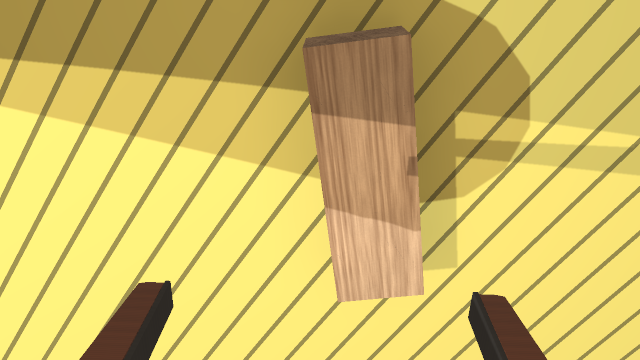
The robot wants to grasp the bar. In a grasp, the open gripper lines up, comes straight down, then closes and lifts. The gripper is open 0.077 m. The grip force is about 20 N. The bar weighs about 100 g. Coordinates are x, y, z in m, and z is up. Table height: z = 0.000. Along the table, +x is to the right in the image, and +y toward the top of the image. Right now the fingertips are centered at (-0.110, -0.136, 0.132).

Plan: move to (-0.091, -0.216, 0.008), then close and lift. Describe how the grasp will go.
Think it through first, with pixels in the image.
Open fingertips: (290, 272) and (428, 277)
Their height above the table: 0.008 m
Way in: clear.
The fingers overlap it by 0.022 m from their tips.
They meet a corner or a slope.
That's too steep for friction to hold.
Answer: It slips out as the fingers close.

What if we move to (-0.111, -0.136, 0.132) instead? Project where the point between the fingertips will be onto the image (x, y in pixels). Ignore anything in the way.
(319, 298)

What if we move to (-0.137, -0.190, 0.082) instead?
(256, 327)

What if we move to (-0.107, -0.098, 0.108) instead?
(332, 129)
